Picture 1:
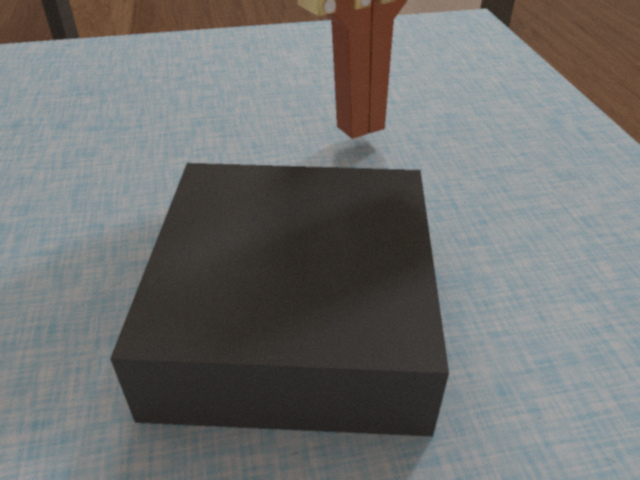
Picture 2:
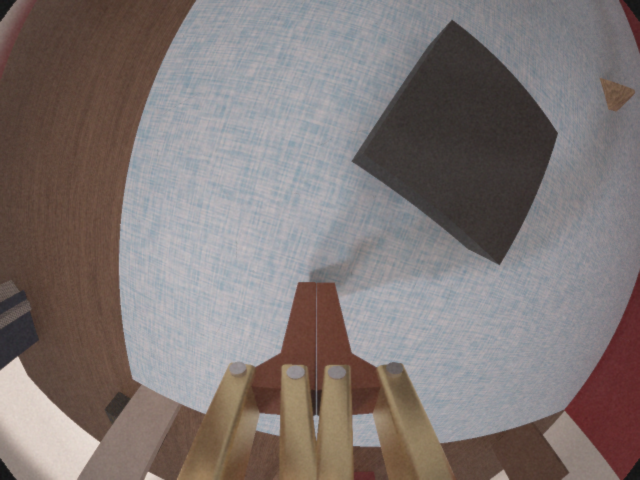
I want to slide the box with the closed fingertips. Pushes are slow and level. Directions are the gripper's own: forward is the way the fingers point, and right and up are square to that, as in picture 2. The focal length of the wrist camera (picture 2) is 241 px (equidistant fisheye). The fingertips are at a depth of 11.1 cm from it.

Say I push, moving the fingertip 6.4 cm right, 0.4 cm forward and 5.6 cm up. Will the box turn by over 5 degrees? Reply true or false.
true

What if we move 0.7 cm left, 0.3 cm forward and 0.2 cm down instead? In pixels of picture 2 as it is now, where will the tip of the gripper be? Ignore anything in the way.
(301, 295)
